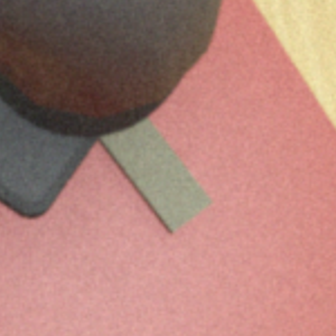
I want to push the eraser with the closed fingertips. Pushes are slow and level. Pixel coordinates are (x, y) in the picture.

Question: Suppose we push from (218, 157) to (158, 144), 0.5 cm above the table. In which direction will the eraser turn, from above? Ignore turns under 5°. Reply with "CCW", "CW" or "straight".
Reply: CCW
